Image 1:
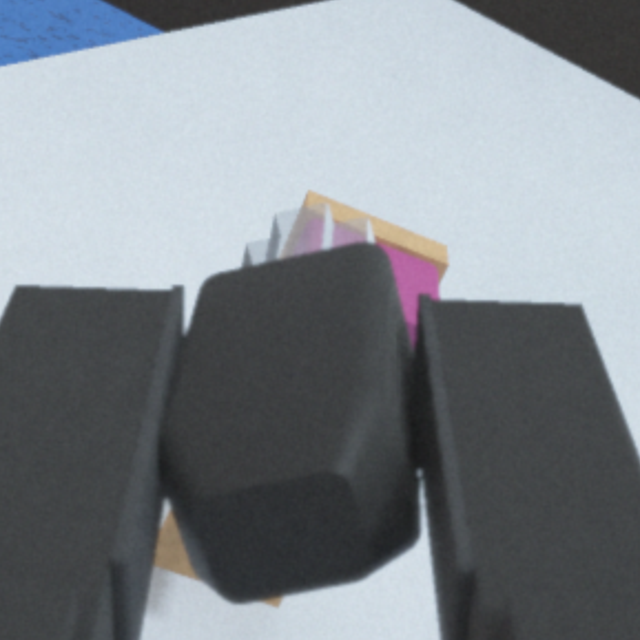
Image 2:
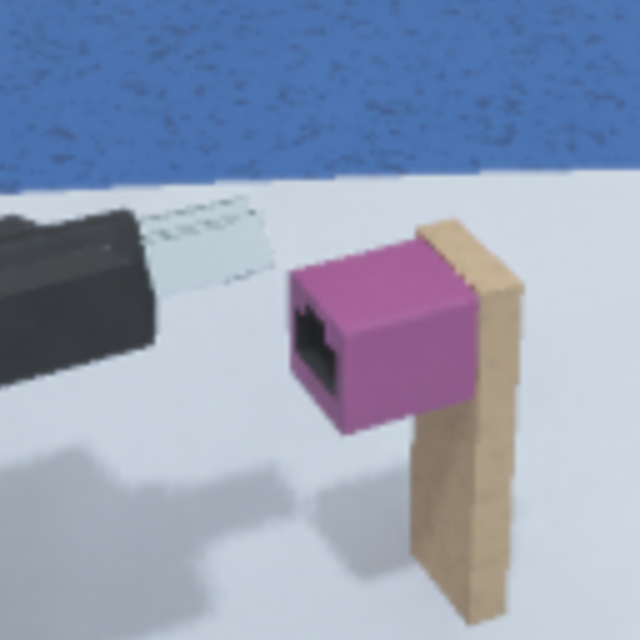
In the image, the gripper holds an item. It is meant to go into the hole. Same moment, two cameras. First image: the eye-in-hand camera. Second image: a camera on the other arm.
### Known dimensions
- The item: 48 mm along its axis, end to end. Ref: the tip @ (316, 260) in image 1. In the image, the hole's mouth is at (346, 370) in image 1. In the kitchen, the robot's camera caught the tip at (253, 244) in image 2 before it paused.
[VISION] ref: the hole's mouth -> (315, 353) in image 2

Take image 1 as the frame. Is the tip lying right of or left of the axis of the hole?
Left

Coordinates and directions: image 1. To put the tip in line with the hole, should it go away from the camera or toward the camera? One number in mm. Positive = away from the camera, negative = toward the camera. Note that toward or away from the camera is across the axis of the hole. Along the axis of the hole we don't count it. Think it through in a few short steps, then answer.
Image 1: tip at (316, 260), hole at (346, 370)
Image 2: tip at (253, 244), hole at (315, 353)
Let g be the gap along the axis, d the offset away from image 1's camera, and s the offset to the right in image 1
s ≈ -3.6 mm
In image 1 it looks -10.2 mm out along the axis: 0.47 g + 0.88 d + 0.02 s = -10.2
In image 2 it looks 3.6 mm out along the axis: 0.94 g + 0.1 d - 0.33 s = 3.6
Solving: g = 4.0 mm, d = -13.7 mm
Answer: 13.7

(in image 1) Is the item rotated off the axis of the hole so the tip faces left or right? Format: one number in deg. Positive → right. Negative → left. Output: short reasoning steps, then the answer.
Tip at (316, 260)
30 mm back along its center line: (298, 409)
If it were straight, that would be at (302, 419)
The difference has a component of 3.9 px left
At about 13.34 px/mm, that's 3.9 / 13.34 = 0.3 mm
Its back end leans asin(0.3 / 30) = 1° that way, so its tip points right
Answer: 1

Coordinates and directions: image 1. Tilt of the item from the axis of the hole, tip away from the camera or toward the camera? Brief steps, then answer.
Tip at (316, 260)
30 mm back along its center line: (298, 409)
If it were straight, that would be at (302, 419)
The difference has a component of 9.7 px toward the camera
At about 11.55 px/mm, that's 9.7 / 11.55 = 0.8 mm
Its back end leans asin(0.8 / 30) = 2° that way, so its tip points away from the camera
Answer: Away

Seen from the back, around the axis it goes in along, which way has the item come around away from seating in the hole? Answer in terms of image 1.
Counterclockwise

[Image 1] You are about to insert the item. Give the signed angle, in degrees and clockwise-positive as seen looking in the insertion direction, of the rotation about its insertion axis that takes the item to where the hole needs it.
+37°

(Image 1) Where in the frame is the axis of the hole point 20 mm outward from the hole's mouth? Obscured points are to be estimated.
(342, 475)

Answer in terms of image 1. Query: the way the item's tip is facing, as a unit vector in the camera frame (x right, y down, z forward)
[0.01, -0.46, 0.89]

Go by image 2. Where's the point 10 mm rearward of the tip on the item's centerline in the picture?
(172, 263)

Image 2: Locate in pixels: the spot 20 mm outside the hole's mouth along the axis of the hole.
(156, 398)

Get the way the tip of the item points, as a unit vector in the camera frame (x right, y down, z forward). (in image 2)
[0.88, -0.26, 0.41]

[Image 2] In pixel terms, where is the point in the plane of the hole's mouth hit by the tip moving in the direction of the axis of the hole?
(286, 236)

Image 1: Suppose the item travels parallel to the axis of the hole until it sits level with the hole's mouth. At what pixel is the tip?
(317, 243)
